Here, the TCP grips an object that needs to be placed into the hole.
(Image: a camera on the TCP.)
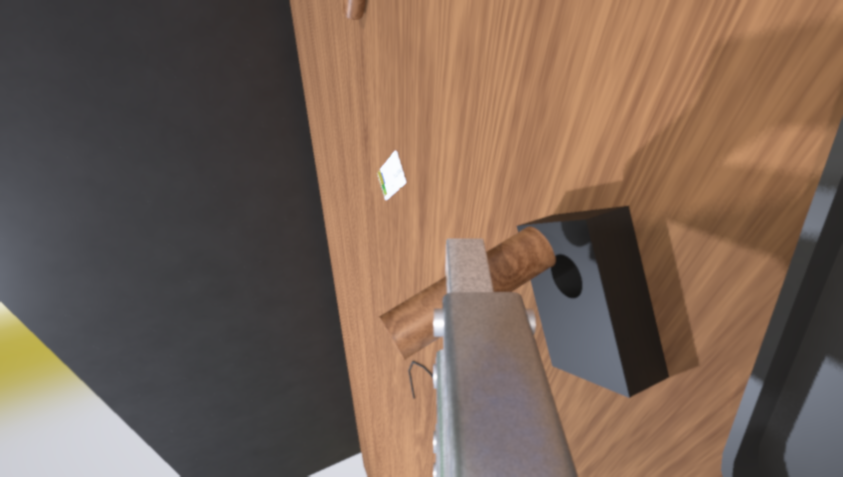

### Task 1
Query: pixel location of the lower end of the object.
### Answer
(539, 246)
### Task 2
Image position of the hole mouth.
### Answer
(565, 276)
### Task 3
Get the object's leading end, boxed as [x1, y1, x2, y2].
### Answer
[524, 226, 555, 266]
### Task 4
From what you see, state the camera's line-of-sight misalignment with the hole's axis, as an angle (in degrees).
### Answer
55°
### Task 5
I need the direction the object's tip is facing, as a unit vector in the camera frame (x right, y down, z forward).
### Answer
[0.85, -0.49, 0.21]
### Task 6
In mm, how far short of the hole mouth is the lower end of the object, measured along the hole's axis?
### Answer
9.0 mm
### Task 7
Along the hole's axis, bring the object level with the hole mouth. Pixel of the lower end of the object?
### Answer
(565, 237)
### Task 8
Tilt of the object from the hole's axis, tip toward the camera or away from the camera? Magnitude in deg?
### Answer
toward, 8°
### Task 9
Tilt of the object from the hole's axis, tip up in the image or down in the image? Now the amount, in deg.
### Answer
up, 12°
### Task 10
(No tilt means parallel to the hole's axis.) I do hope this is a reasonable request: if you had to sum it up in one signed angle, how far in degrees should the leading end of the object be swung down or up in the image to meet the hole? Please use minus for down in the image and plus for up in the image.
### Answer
-12°
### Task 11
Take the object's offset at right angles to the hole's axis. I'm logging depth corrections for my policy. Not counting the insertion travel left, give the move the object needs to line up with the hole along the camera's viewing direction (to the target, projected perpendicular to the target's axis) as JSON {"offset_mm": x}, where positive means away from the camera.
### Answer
{"offset_mm": 6.6}
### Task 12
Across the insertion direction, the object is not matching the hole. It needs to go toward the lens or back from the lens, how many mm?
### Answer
Back from the lens, 6.6 mm.
